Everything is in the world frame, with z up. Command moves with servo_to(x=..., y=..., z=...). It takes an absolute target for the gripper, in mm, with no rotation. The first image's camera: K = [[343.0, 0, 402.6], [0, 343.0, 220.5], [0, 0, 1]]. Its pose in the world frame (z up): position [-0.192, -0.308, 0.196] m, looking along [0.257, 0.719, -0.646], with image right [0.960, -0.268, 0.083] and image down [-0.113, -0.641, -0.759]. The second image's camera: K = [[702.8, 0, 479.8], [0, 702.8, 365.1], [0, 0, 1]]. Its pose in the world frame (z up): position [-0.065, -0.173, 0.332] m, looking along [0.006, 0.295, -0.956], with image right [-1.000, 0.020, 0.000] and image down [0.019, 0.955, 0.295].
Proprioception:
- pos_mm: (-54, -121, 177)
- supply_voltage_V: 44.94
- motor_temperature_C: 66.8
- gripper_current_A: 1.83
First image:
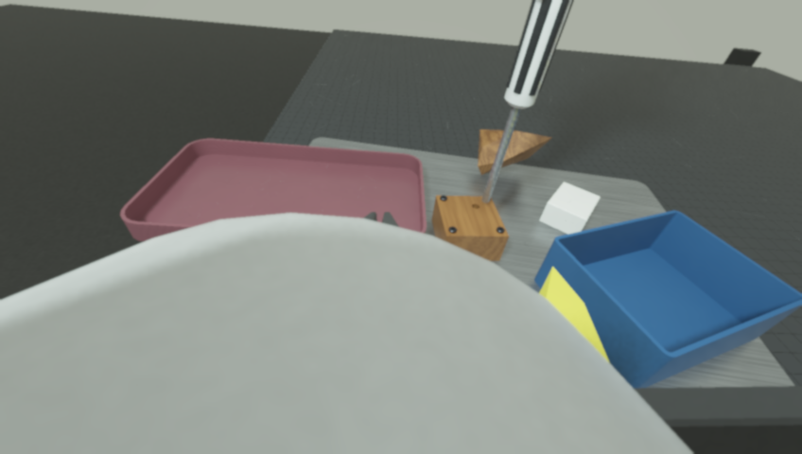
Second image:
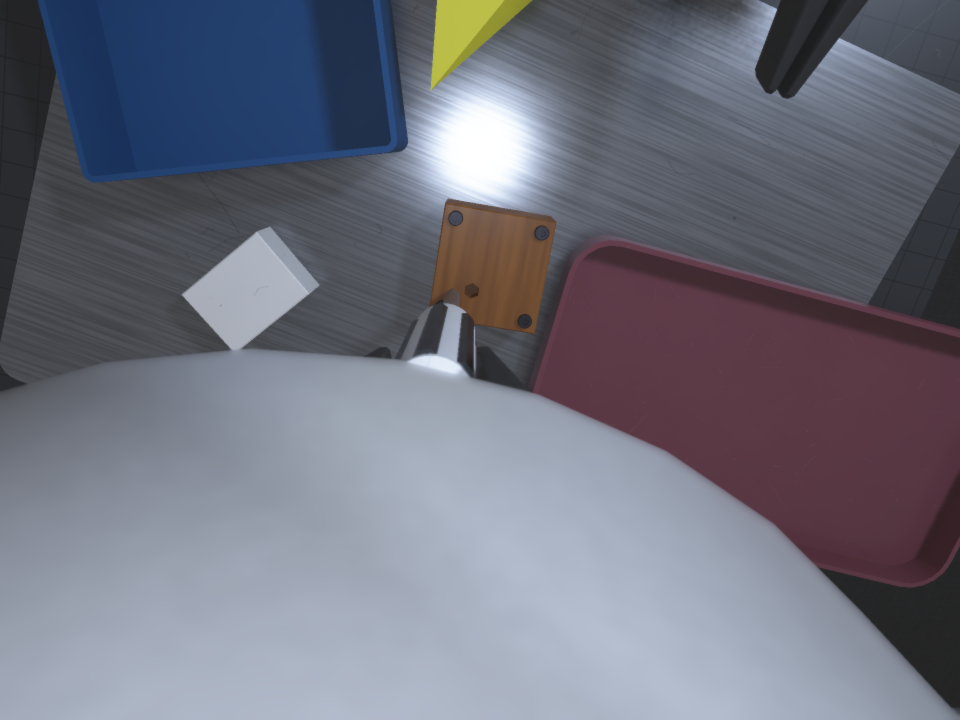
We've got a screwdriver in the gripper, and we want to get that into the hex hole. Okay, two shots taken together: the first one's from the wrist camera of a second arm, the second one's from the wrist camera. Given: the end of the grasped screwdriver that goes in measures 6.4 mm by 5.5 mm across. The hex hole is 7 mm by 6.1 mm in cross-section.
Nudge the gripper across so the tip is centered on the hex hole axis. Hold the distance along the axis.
servo_to(x=-62, y=-122, z=177)
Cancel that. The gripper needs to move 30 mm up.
servo_to(x=-54, y=-121, z=207)
